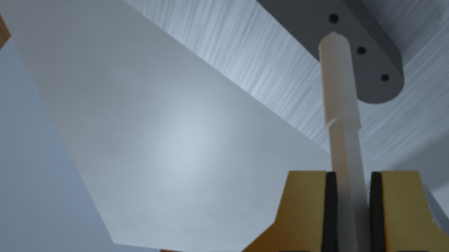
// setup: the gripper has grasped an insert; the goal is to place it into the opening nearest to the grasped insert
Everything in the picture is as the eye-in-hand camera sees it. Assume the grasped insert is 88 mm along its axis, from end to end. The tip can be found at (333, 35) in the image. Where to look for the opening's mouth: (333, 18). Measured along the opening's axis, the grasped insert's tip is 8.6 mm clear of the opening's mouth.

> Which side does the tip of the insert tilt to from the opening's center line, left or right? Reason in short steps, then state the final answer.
Tip at (333, 35)
50 mm back along its center line: (344, 141)
If it were straight, that would be at (328, 142)
The difference has a component of 16.6 px right
At about 3.4 px/mm, that's 16.6 / 3.4 = 4.9 mm
Its back end leans asin(4.9 / 50) = 6° that way, so its tip points left
=> left
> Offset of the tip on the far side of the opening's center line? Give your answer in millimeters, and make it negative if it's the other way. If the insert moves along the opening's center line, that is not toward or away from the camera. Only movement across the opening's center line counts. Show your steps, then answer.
Tip at (333, 35), opening at (333, 18)
Gap along the axis ≈ 8.6 mm
Pushed straight in, it lands at (333, 21)
Its miss has a component of 2.7 px farther from the camera
Scale that way ≈ 2.46 px/mm
Offset = 2.7 / 2.46 = 1.1 mm
=> +1.1
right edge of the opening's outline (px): (338, 19)
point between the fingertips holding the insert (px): (353, 195)
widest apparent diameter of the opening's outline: 10 px
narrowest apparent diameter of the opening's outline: 9 px
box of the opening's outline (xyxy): [328, 14, 338, 23]
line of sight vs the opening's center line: 33°
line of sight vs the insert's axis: 35°
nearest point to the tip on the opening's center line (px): (333, 33)
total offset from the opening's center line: 1.1 mm
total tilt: 6°
